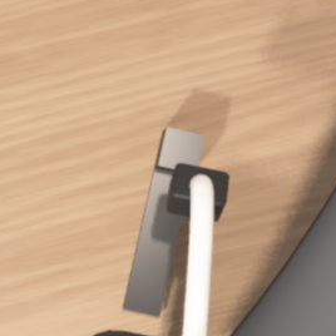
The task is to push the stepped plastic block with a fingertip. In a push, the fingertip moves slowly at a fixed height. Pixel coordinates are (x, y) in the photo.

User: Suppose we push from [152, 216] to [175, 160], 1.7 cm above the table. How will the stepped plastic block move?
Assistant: It slides along with almost no turn.
